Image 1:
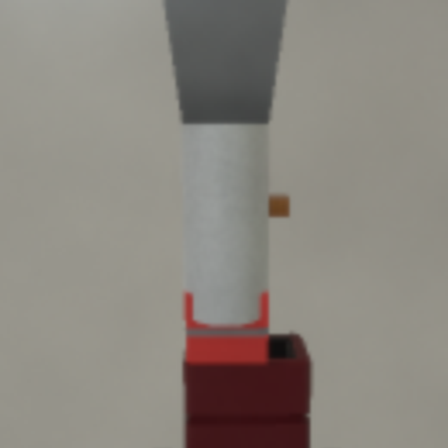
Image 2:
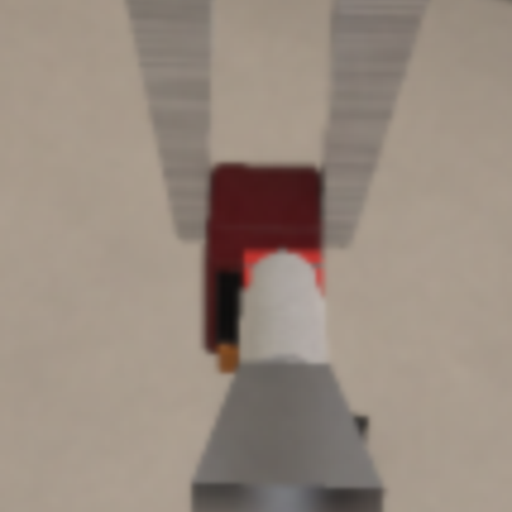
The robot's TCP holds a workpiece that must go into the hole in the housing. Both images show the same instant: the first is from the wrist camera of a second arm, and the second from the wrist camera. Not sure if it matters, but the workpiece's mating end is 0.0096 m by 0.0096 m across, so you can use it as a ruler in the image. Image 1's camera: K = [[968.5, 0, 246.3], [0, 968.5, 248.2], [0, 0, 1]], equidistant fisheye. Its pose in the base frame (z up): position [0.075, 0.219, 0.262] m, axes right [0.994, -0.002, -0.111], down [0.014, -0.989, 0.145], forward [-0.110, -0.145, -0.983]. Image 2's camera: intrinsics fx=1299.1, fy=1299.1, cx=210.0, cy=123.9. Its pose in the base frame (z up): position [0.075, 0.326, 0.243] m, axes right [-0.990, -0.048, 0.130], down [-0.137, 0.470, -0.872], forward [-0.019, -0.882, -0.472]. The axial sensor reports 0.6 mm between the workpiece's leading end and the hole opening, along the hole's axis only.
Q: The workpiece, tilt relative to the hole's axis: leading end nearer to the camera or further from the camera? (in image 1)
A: further
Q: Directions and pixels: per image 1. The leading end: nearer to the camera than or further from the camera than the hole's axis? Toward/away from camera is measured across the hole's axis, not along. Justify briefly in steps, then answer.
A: Image 1: leading end at (226,350), hole at (246,346)
Image 2: leading end at (282,282), hole at (262,309)
Let g be the gap along the axis, d the offset away from image 1's camera, and s the offset to the right in image 1
s ≈ -2.4 mm
In image 1 it looks -0.5 mm out along the axis: 0.97 g + 0.23 d = -0.5
In image 2 it looks -3.5 mm out along the axis: 0.6 g + 0.8 d - 0.01 s = -3.5
Solving: g = 0.6 mm, d = -4.9 mm
Answer: nearer
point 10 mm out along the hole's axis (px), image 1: (246,268)
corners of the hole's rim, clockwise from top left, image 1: (203,337), (286,336), (292,356), (202,357)
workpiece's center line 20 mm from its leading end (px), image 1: (225,189)
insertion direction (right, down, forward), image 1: [0.00, 0.99, 0.13]
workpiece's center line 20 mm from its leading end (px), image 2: (283,368)
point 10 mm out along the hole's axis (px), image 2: (261,358)
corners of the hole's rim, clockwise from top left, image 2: (220,273), (305,275), (303,344), (220,341)
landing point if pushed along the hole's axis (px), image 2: (282,279)
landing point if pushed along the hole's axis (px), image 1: (226,355)
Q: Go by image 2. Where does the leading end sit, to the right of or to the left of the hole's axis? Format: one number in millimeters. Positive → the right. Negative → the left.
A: 2.5
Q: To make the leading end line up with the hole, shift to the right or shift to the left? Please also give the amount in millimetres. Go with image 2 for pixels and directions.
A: left, 2.5 mm
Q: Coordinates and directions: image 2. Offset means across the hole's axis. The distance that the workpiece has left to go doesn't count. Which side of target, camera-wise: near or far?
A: Near.
